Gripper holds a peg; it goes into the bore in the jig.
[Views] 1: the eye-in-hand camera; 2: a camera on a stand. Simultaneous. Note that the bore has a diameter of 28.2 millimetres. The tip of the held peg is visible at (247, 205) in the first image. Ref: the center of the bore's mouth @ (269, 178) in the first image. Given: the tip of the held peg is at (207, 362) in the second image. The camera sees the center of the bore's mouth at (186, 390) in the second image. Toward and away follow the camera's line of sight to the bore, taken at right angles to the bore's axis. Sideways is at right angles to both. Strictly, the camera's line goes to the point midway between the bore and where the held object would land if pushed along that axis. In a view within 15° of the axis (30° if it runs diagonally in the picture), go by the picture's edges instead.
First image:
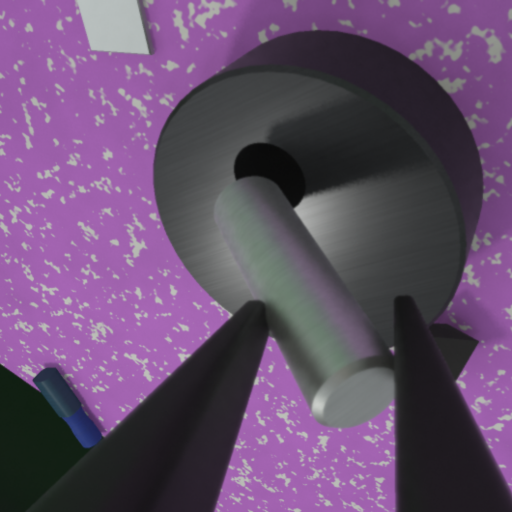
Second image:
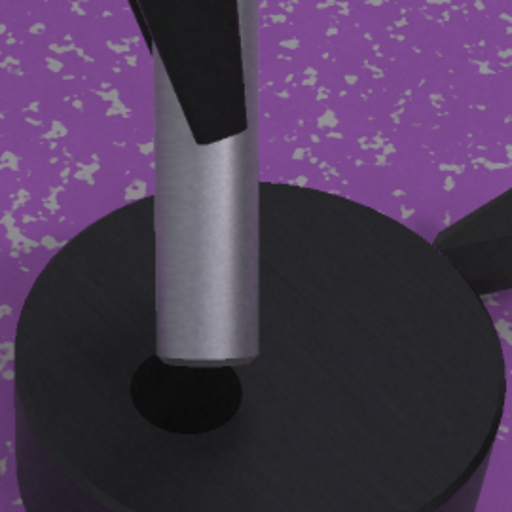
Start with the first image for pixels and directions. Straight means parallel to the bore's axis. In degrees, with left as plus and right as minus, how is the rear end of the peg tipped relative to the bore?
-34°
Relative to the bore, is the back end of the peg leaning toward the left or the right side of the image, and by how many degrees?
Toward the right side, 34 degrees
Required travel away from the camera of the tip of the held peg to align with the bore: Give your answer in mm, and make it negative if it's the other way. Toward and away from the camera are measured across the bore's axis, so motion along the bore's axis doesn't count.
-4.8
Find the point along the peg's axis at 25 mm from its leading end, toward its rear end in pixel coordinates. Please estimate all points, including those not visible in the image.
(271, 245)
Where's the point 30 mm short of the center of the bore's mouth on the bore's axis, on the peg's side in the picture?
(230, 221)
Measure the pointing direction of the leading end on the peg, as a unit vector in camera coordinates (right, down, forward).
[-0.44, -0.58, 0.68]
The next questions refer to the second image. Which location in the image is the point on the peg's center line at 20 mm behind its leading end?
(207, 279)
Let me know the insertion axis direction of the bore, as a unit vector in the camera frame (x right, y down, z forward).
[-0.06, 0.56, 0.82]
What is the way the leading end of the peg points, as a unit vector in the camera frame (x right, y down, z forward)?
[0.01, 0.98, 0.22]
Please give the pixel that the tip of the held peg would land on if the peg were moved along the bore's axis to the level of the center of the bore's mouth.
(204, 397)
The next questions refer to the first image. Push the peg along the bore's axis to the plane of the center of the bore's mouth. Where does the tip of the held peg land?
(263, 187)
